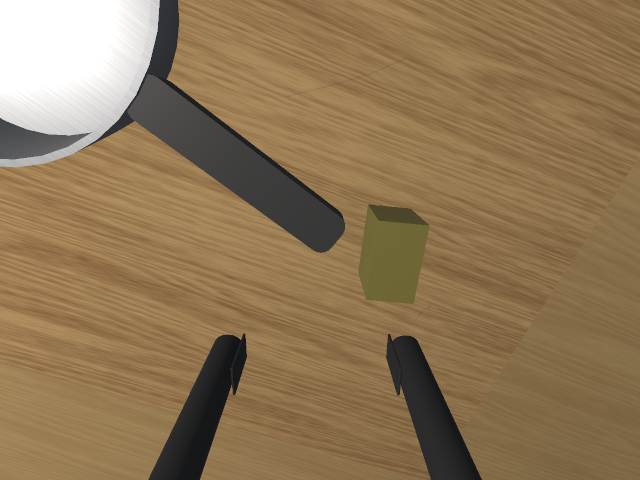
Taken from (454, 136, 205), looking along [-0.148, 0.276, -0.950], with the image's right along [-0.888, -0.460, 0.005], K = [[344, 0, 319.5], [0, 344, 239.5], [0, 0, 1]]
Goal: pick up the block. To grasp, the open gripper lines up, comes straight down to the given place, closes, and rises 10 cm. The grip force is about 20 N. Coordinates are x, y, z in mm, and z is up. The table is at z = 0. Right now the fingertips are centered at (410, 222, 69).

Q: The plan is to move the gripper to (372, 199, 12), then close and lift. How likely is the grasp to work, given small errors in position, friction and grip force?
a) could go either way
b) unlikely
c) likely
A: a
